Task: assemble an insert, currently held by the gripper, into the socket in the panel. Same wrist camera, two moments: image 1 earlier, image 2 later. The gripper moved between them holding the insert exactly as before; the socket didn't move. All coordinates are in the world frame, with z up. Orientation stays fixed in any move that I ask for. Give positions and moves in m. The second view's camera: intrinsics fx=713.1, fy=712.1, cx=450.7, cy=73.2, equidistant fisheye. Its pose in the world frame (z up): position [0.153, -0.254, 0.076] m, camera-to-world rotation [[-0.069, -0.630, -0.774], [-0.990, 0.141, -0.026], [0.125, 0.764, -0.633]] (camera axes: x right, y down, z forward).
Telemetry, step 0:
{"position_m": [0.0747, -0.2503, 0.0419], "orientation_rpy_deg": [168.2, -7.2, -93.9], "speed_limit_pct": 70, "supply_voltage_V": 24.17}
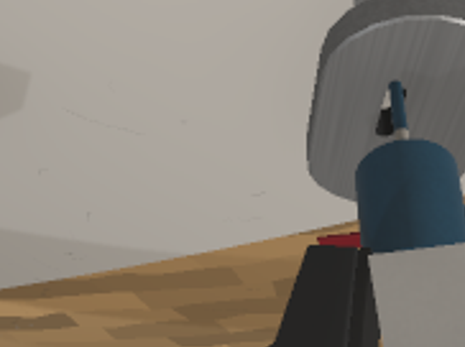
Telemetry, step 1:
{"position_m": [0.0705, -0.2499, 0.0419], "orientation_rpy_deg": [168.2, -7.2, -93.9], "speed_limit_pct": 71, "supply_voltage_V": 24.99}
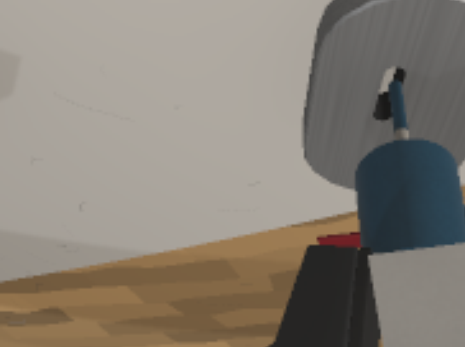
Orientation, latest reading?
[168.2, -7.2, -93.9]

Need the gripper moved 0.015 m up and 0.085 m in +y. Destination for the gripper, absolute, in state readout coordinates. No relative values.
[0.0705, -0.1649, 0.0569]

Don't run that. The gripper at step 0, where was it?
[0.0747, -0.2503, 0.0419]

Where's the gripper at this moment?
[0.0705, -0.2499, 0.0419]
